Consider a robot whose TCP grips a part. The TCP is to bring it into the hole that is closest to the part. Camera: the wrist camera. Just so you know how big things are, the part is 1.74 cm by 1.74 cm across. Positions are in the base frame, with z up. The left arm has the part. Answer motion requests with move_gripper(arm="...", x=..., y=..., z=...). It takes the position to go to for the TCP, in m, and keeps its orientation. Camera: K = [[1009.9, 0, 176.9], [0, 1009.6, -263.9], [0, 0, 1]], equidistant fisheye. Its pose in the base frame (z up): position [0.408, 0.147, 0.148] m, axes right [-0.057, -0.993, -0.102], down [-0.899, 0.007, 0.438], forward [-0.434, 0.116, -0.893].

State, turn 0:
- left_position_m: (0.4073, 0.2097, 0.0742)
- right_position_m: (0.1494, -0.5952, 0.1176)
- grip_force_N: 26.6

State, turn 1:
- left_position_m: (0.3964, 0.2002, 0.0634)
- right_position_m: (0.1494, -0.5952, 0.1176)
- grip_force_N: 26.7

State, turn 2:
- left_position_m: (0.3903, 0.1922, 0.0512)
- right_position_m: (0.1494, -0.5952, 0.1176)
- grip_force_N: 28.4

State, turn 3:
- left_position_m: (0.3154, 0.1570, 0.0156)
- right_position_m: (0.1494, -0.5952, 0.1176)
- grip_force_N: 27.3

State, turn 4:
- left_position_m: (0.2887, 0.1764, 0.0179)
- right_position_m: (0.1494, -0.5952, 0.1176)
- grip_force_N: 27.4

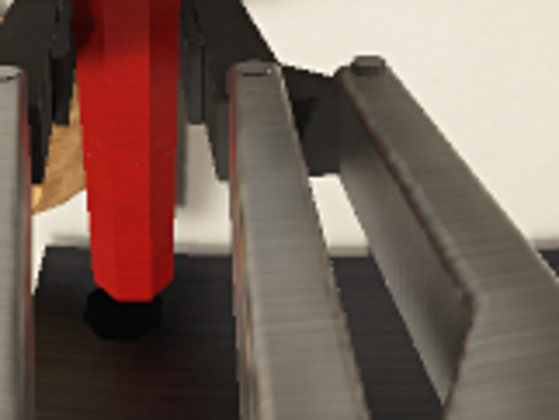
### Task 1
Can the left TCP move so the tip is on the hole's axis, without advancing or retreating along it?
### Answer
move_gripper(arm="left", x=0.2887, y=0.1797, z=0.0202)
